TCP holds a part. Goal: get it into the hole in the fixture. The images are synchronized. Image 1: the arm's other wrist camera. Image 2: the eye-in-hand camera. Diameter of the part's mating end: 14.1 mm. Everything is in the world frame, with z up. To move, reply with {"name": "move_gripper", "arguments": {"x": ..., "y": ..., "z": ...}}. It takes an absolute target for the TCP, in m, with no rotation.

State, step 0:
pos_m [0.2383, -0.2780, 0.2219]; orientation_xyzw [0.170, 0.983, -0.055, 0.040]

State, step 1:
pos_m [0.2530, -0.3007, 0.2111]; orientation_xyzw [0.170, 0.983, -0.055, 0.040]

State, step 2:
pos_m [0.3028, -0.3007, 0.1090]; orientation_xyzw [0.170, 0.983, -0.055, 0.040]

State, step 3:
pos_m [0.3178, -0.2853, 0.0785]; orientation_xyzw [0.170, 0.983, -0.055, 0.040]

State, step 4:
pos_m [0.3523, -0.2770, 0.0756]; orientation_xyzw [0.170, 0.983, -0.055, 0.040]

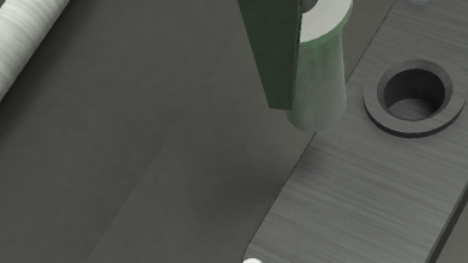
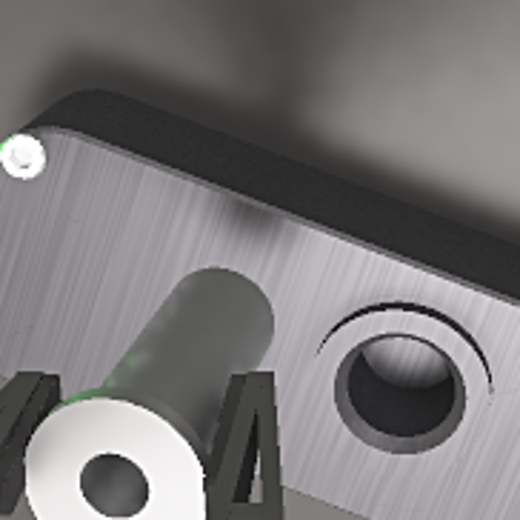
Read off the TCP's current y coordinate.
-0.2770 m

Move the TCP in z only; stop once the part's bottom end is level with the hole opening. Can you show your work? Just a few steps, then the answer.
Now at [0.3523, -0.2770, 0.0756]
Move by [0.0000, 0.0000, -0.0191]
x: 0.3523 + 0.0000 = 0.3523
y: -0.2770 + 0.0000 = -0.2770
z: 0.0756 - 0.0191 = 0.0565
Answer: {"name": "move_gripper", "arguments": {"x": 0.3523, "y": -0.2770, "z": 0.0565}}
